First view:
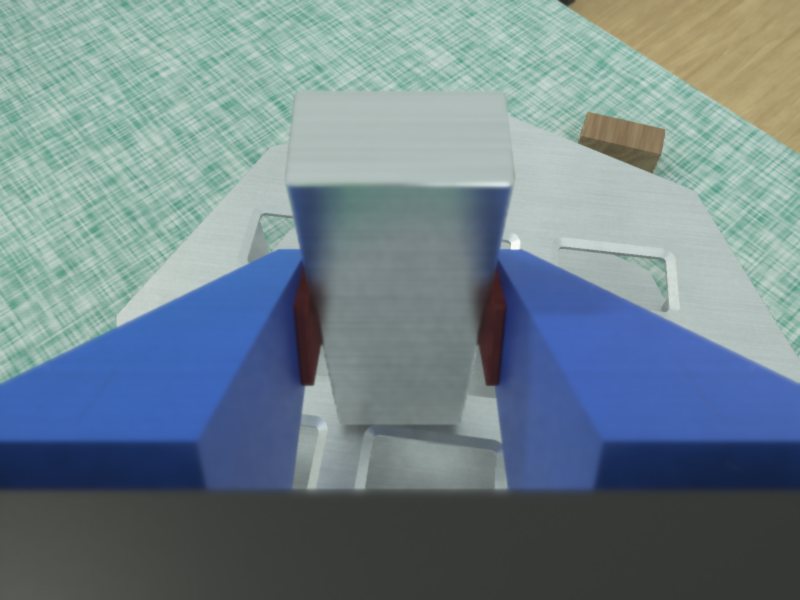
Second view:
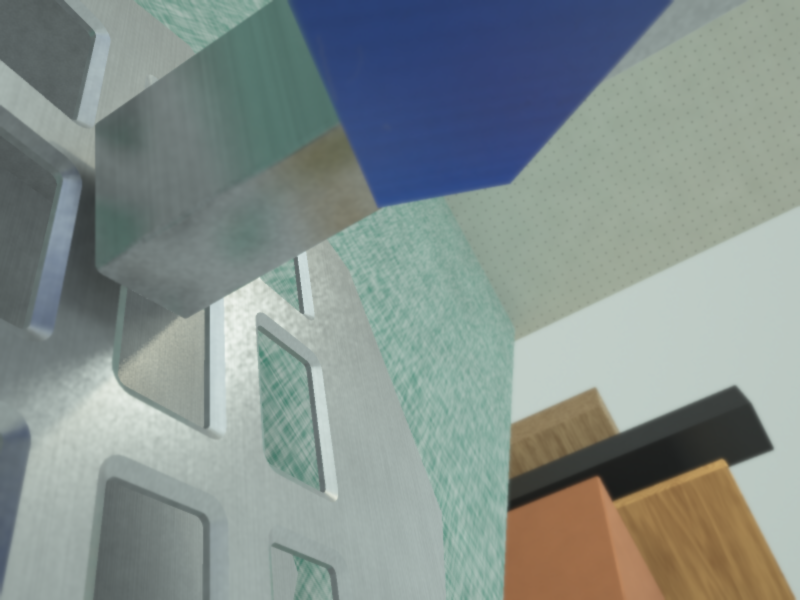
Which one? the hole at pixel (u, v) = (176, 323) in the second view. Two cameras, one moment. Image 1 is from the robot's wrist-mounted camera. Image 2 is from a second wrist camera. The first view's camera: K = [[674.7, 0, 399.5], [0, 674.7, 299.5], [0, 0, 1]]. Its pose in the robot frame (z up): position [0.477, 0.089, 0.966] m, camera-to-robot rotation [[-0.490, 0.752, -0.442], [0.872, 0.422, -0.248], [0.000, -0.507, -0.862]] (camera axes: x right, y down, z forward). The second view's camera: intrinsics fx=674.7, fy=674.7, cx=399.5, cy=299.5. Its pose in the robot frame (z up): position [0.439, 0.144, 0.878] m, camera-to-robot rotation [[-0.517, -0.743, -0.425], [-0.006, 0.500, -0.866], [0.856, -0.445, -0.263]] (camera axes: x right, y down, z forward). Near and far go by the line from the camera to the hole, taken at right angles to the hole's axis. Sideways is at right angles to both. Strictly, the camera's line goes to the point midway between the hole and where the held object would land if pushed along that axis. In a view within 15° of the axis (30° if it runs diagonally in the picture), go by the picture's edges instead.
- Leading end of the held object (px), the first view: [399, 391]
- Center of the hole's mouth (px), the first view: [444, 357]
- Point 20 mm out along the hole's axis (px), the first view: [450, 315]
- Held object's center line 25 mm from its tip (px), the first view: [399, 339]
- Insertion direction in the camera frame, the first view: [0.00, 0.51, 0.86]
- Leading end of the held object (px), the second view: [140, 220]
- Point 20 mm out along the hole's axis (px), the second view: [294, 256]
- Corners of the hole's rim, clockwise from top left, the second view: [139, 224], [215, 283], [216, 428], [124, 377]
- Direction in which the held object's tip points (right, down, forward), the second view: [-0.86, 0.45, 0.26]
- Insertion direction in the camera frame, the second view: [-0.86, 0.45, 0.26]
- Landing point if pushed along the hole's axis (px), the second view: [119, 233]
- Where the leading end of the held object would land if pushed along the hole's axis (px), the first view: [399, 397]
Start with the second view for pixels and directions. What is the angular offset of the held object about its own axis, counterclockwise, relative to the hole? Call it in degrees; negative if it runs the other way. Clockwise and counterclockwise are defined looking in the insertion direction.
8
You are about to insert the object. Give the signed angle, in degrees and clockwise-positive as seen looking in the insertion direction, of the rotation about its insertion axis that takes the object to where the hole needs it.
+8°
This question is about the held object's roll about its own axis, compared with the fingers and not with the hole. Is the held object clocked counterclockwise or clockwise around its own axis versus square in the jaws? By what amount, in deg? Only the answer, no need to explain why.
0°
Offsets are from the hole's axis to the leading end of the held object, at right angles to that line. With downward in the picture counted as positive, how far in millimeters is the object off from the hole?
-14.3 mm
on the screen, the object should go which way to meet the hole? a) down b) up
a
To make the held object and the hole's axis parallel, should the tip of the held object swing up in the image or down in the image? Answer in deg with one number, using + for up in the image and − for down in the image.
0
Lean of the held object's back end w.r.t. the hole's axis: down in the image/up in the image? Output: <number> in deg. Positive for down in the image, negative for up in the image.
0
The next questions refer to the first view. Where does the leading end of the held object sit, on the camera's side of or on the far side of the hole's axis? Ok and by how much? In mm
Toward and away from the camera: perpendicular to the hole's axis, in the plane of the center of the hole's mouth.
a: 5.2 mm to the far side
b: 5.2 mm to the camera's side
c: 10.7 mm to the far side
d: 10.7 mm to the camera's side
d
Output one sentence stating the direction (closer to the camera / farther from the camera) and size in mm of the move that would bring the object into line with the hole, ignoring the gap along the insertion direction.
Move it 10.7 mm farther from the camera.
